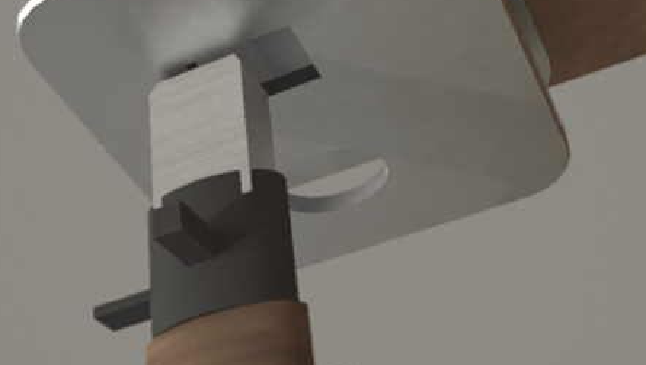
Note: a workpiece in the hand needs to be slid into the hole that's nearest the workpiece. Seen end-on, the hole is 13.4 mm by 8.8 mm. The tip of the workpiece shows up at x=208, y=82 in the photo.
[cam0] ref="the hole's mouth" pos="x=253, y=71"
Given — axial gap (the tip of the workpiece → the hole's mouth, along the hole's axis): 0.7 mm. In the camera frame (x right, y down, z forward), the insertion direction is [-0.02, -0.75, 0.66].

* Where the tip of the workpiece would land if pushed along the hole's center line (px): x=208, y=78
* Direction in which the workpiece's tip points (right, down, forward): [-0.10, -0.84, 0.53]

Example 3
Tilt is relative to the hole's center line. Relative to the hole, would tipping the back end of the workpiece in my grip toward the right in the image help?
No

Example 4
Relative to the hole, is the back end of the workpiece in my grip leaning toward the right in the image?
Yes
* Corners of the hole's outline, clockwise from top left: x=184, y=65, x=288, y=25, x=321, y=77, x=221, y=114

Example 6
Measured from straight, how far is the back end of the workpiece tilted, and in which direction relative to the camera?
9°, away from the camera

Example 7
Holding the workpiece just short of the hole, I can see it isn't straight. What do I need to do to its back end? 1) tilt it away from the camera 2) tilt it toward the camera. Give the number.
2

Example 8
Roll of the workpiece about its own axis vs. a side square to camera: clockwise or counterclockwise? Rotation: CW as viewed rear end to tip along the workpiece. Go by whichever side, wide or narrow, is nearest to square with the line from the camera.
Counterclockwise

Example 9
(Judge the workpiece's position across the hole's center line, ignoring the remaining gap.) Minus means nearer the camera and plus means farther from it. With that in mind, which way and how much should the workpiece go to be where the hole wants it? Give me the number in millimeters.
-1.4 mm

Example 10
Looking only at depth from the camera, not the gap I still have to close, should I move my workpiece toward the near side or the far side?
Toward the near side.
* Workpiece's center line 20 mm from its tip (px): x=218, y=228
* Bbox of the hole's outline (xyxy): [184, 25, 321, 114]
